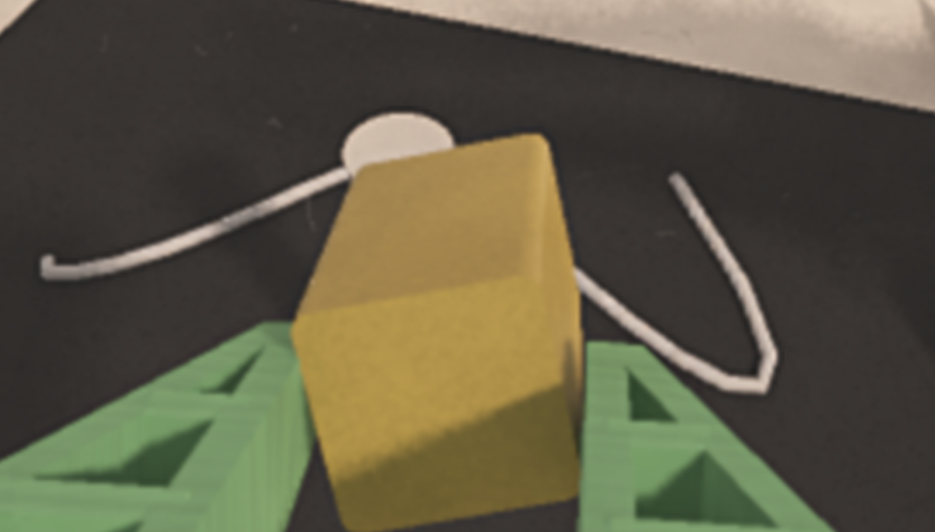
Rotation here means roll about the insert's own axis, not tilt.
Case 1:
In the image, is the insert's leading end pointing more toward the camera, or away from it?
Away
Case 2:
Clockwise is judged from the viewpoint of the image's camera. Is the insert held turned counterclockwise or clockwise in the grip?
Counterclockwise
